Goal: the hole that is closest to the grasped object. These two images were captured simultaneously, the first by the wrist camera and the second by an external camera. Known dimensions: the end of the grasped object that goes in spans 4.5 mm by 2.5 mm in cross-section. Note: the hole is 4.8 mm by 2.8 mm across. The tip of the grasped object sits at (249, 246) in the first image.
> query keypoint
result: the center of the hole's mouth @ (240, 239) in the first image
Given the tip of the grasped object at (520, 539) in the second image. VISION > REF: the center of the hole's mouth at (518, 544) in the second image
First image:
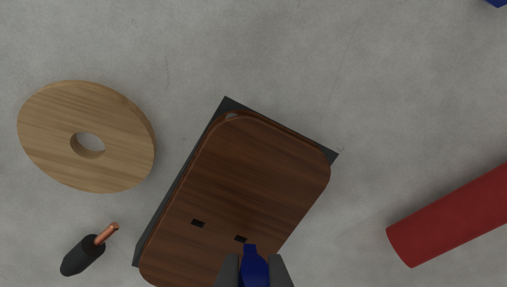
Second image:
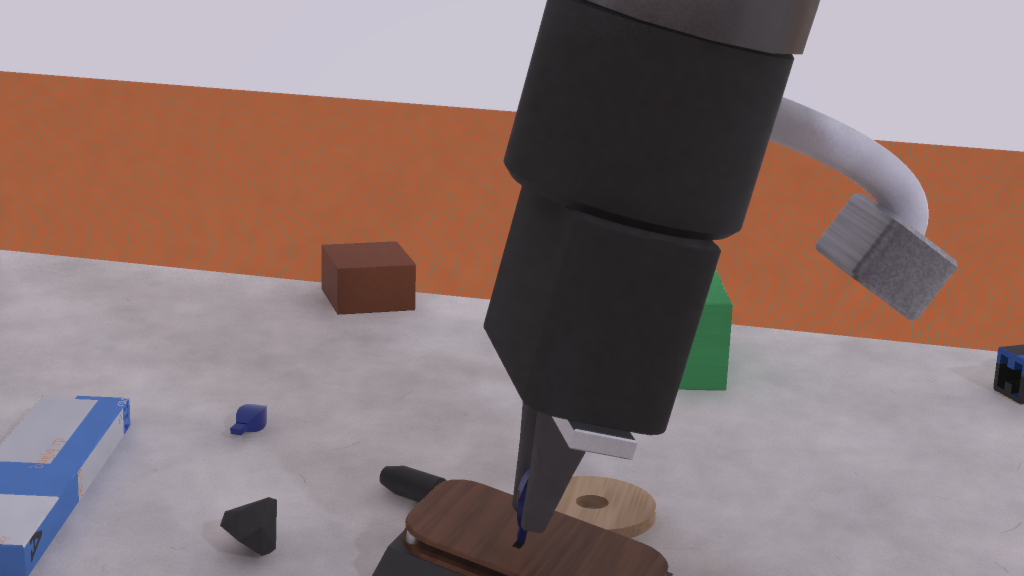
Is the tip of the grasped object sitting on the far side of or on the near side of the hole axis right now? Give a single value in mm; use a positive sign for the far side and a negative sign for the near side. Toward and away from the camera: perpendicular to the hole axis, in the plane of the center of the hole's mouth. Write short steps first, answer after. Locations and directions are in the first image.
The first image: leading end at (249, 246), hole at (240, 239)
The second image: leading end at (520, 539), hole at (518, 544)
Let g be the gap along the axis, d the offset away from the first image's camera, and s the offset to the right in the first image
s ≈ 2.9 mm
In the first image it looks 2.9 mm out along the axis: 0.67 g + 0.74 d - 0.01 s = 2.9
In the second image it looks 1.7 mm out along the axis: 0.87 g - 0.17 d - 0.45 s = 1.7
Solving: g = 3.6 mm, d = 0.7 mm
Final answer: 0.7
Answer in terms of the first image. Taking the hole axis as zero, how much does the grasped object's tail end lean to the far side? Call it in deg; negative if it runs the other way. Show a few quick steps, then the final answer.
If it were straight, the grasped object would be seen about 43° from end-on
It's seen about 43° from end-on
Its tail end leans 43 - 43 = 0°
Final answer: 0
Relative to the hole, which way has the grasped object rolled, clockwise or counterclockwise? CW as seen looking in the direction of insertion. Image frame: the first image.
Counterclockwise
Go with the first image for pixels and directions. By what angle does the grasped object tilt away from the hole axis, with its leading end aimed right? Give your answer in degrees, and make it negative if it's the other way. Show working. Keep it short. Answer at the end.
Leading end at (249, 246)
10 mm back along its center line: (251, 266)
If it were straight, that would be at (251, 266)
The difference has a component of 0.0 px left
At about 2.84 px/mm, that's 0.0 / 2.84 = 0.0 mm
Its tail end leans asin(0.0 / 10) = 0° that way
Final answer: 0
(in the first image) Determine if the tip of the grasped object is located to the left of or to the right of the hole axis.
Right
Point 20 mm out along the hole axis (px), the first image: (244, 280)
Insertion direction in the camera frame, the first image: [-0.10, -0.44, 0.89]
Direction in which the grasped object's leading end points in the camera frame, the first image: [-0.10, -0.44, 0.89]
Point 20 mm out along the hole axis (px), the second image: (531, 490)
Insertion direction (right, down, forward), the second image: [-0.21, 0.91, 0.35]
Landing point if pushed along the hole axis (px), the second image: (518, 549)
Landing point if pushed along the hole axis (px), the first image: (248, 239)
